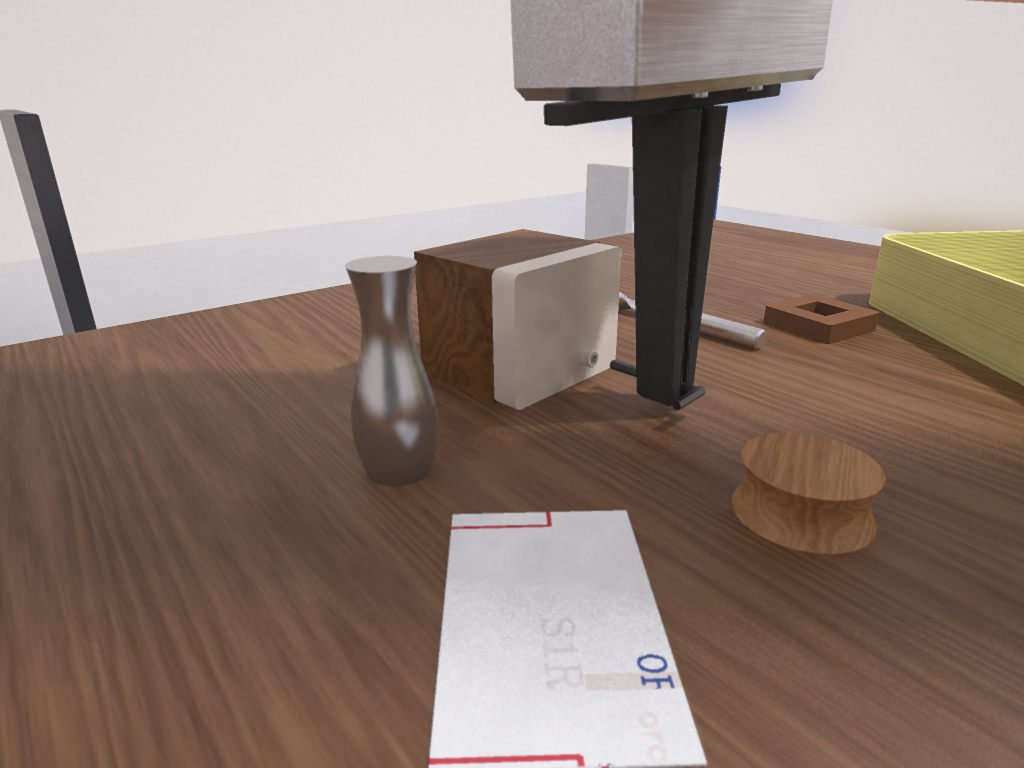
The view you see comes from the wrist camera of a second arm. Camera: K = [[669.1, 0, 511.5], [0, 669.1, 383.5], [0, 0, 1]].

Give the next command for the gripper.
Swing the gripped piece's back end 2° away from the viewer, pivoting on its tip. Turn it 3° clockwise, as seen from its back end. Move the gripped piece 1.4 mm toward the viewer. Then guide it straight in.
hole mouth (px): (593, 359)
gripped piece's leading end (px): (612, 363)
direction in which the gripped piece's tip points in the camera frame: [-0.69, -0.28, 0.66]
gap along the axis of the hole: 8.8 mm
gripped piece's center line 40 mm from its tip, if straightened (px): (693, 389)
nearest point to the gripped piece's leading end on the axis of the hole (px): (610, 364)
